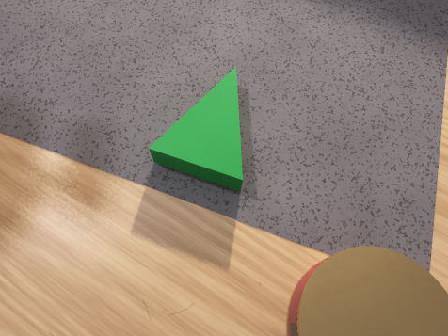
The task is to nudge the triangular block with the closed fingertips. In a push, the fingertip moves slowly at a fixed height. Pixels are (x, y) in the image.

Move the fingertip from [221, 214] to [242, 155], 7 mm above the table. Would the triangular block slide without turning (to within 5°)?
No
